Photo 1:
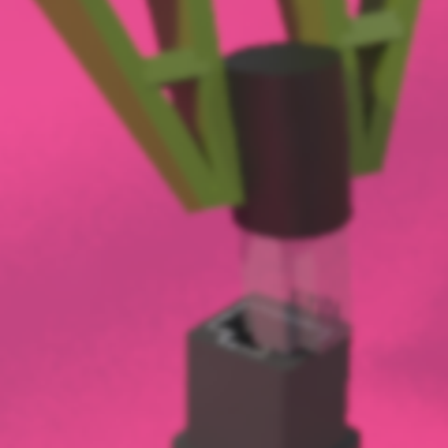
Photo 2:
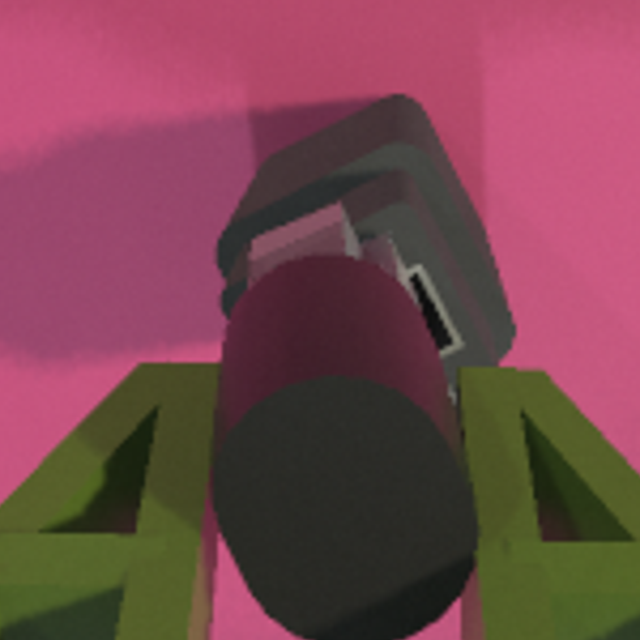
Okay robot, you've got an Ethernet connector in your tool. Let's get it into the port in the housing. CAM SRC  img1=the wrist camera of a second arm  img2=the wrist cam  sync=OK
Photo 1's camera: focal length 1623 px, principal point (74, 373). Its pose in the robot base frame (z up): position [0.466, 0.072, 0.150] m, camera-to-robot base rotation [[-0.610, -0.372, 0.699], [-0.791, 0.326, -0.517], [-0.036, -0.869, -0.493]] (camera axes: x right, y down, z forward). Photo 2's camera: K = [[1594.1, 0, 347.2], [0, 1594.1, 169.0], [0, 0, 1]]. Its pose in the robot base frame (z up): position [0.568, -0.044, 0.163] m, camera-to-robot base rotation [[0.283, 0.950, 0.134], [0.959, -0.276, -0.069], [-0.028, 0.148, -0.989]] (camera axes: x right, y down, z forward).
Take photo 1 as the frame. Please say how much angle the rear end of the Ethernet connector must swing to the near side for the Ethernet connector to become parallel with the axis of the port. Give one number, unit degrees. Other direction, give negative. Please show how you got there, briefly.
If it were straight, the Ethernet connector would be seen about 62° from end-on
It's seen about 64° from end-on
Its rear end leans 64 - 62 = 2° to the far side, so its leading end points to the near side
So: 2

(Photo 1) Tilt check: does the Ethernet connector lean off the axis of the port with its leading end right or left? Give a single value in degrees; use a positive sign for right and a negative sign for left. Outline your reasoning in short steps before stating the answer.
Leading end at (299, 333)
30 mm back along its center line: (283, 98)
If it were straight, that would be at (308, 101)
The difference has a component of 24.7 px left
At about 8.8 px/mm, that's 24.7 / 8.8 = 2.8 mm
Its rear end leans asin(2.8 / 30) = 5° that way, so its leading end points right
So: 5

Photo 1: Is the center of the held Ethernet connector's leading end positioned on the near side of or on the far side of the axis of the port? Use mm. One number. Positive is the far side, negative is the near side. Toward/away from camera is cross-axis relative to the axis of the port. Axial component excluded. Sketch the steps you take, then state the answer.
Photo 1: leading end at (299, 333), port at (269, 329)
Photo 2: leading end at (329, 293), port at (361, 344)
Let g be the gap along the axis, d the offset away from photo 1's camera, and s the offset to the right in photo 1
s ≈ 3.8 mm
In photo 1 it looks -0.4 mm out along the axis: 0.88 g + 0.47 d = -0.4
In photo 2 it looks -3.3 mm out along the axis: 0.26 g + 0.88 d - 0.4 s = -3.3
Solving: g = 0.7 mm, d = -2.2 mm
So: -2.2

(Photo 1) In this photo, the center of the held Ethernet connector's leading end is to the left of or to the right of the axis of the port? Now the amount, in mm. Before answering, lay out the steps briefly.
Leading end at (299, 333), port at (269, 329)
Gap along the axis ≈ 0.8 mm
Pushed straight in, it lands at (299, 338)
Its miss has a component of 30.7 px right
Scale that way ≈ 8.12 px/mm
Offset = 30.7 / 8.12 = 3.8 mm
So: 3.8 mm right
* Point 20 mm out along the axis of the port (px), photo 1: (273, 180)
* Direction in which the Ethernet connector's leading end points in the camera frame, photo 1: [0.12, 0.89, 0.44]
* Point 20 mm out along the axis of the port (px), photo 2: (355, 433)
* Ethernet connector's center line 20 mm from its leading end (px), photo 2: (337, 400)
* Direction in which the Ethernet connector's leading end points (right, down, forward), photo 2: [-0.03, -0.23, 0.97]
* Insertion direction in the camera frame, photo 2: [0.03, -0.15, 0.99]
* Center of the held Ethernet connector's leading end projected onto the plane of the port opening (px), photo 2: (329, 291)
